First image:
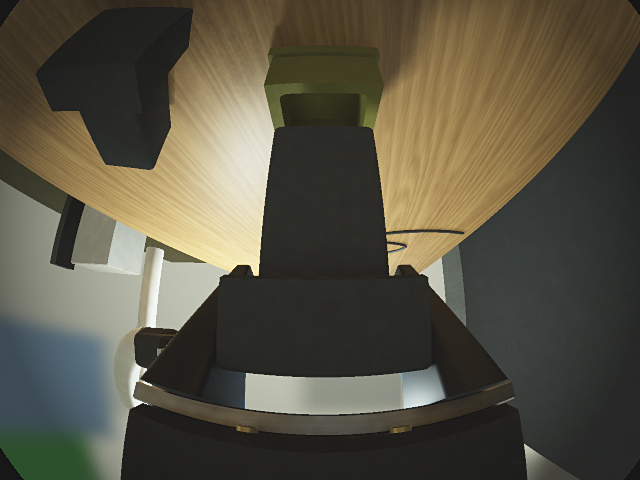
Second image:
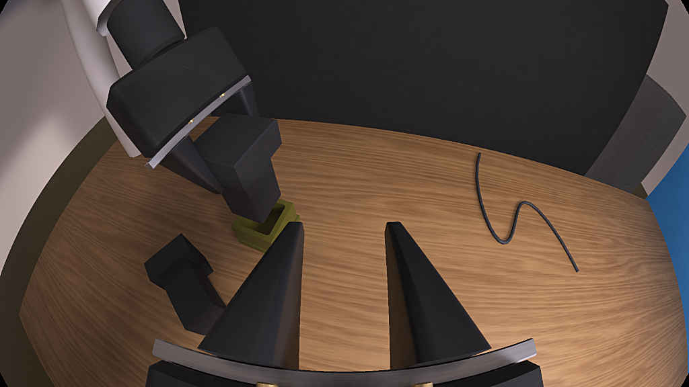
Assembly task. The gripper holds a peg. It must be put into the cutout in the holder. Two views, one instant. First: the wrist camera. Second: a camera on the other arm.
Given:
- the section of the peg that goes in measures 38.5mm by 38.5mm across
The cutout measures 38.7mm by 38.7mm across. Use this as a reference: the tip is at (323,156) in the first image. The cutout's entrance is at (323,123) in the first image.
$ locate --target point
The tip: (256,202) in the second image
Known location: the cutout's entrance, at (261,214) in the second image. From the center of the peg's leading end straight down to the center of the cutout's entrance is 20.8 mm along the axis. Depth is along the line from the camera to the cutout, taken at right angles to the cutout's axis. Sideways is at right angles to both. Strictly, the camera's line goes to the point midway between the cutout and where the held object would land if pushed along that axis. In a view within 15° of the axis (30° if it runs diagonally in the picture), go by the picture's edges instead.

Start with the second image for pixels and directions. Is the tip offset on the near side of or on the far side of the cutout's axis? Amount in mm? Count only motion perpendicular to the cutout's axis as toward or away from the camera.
0 mm
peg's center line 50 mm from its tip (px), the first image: (323,270)
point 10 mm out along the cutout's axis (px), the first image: (323,138)
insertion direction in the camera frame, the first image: [0.00, -0.95, 0.32]
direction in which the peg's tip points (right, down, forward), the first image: [0.00, -0.95, 0.32]
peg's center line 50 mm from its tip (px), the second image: (240,165)
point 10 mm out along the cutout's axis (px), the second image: (259,209)
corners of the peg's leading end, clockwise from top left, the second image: (250,183), (282,192), (262,224), (230,212)
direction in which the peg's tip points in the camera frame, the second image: [-0.01, 0.63, 0.78]
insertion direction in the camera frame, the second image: [-0.01, 0.63, 0.78]
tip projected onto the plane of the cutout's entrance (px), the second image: (261,214)
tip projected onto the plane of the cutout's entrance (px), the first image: (323,123)

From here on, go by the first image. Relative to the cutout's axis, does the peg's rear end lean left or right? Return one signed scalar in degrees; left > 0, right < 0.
0
